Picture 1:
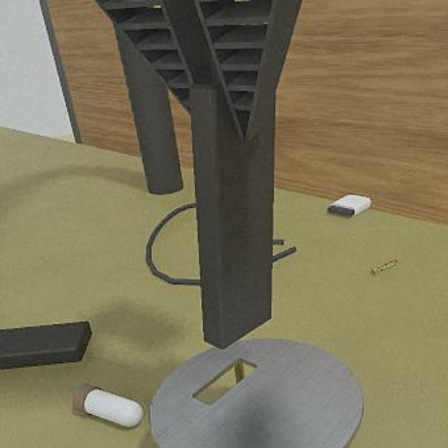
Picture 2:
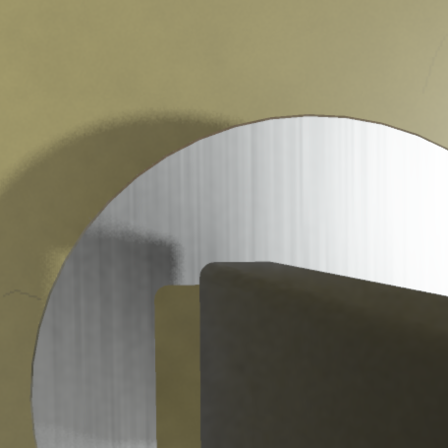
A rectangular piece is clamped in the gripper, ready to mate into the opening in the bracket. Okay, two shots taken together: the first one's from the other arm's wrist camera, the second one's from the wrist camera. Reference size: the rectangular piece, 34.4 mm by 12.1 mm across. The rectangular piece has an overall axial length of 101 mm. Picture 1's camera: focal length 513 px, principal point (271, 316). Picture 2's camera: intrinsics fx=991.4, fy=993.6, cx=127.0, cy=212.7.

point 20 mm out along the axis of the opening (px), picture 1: (220, 345)
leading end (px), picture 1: (238, 330)
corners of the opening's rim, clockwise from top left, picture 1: (189, 396), (239, 357), (259, 365), (210, 406)
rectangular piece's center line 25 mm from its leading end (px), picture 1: (237, 279)

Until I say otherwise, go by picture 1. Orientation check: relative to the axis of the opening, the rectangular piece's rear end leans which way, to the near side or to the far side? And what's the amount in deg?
far side, 1 deg
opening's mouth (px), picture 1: (225, 380)

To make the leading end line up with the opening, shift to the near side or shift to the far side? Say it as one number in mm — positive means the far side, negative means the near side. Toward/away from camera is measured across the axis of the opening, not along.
-0.5

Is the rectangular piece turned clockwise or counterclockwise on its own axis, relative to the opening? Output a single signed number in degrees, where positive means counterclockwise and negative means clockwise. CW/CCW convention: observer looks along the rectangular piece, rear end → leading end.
-1
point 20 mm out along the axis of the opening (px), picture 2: (198, 419)

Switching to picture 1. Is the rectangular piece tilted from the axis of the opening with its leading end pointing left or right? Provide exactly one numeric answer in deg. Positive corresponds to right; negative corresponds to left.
-5

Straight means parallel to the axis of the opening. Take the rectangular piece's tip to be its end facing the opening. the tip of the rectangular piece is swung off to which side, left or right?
left
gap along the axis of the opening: 26.1 mm
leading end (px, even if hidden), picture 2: (242, 383)
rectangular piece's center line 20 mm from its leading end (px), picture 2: (266, 410)
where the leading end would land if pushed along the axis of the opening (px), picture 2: (227, 348)
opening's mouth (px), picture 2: (192, 388)
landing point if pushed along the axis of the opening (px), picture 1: (244, 377)

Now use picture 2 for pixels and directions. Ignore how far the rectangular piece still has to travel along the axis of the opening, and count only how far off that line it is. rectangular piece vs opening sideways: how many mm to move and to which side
5.7 mm, left

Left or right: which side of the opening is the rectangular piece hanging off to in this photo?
right
